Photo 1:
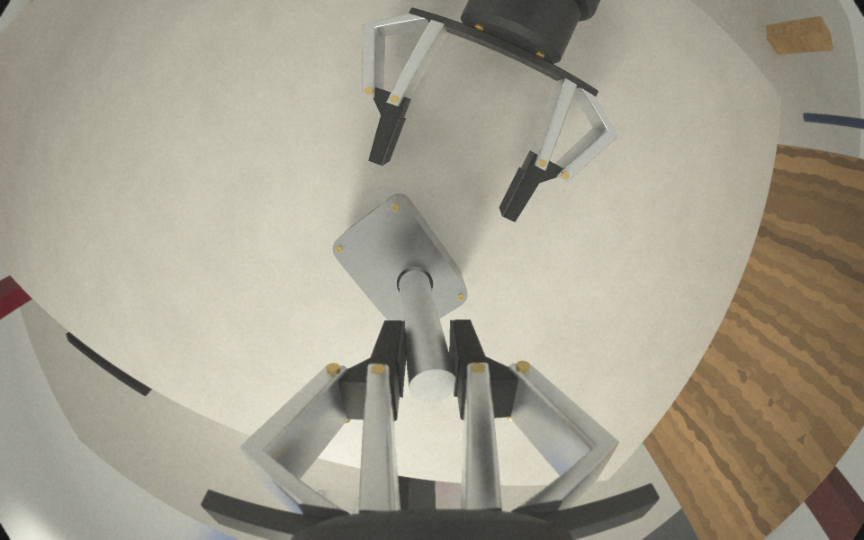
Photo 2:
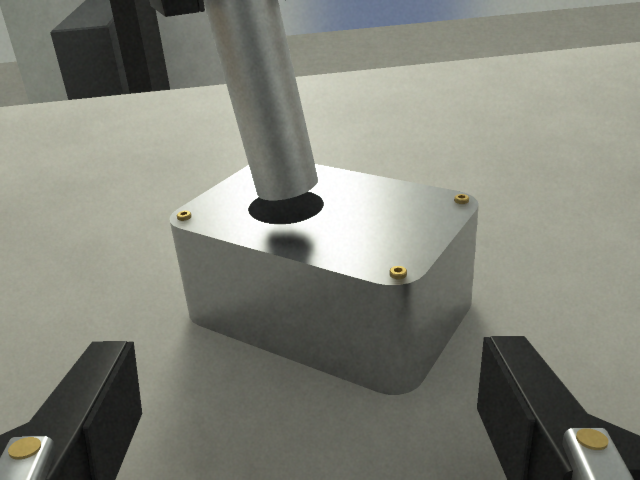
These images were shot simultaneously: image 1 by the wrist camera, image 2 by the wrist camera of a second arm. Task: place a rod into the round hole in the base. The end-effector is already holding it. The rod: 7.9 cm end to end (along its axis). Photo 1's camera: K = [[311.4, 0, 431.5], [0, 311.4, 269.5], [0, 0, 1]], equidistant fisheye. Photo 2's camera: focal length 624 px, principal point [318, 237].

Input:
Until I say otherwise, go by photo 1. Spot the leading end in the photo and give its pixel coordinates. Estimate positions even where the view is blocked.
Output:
[414, 284]
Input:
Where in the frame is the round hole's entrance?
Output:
[414, 284]
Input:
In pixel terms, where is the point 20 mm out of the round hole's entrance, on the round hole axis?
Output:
[413, 298]
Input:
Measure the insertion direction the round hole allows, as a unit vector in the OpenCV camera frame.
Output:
[-0.02, -0.34, 0.94]
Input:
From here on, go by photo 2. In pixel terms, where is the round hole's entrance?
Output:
[286, 205]
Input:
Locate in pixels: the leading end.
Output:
[287, 186]
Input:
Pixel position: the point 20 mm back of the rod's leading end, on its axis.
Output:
[270, 117]
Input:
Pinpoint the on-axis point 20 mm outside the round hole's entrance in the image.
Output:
[279, 140]
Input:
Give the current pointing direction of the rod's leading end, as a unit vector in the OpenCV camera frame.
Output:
[0.20, 0.87, 0.45]
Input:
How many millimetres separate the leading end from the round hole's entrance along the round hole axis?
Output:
7.6 mm
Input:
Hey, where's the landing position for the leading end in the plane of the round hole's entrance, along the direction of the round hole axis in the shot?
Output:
[289, 210]
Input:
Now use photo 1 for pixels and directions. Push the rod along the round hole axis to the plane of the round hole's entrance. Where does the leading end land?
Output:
[414, 279]
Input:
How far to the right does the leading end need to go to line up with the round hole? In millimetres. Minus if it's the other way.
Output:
0.3
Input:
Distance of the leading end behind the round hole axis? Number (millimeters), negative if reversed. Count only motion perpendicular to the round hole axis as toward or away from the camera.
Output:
-3.1
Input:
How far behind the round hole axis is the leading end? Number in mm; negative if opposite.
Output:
-3.1
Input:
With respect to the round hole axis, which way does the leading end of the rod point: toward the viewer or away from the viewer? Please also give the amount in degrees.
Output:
5 deg toward
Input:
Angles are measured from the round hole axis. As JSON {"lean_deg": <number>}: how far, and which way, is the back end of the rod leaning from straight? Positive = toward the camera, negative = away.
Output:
{"lean_deg": -5}
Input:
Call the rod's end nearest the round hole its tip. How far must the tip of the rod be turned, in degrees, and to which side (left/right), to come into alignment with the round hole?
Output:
7 degrees, right
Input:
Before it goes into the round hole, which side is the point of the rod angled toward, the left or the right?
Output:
It's angled toward the left.
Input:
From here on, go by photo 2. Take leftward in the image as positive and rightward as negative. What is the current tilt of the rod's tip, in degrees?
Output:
-8°
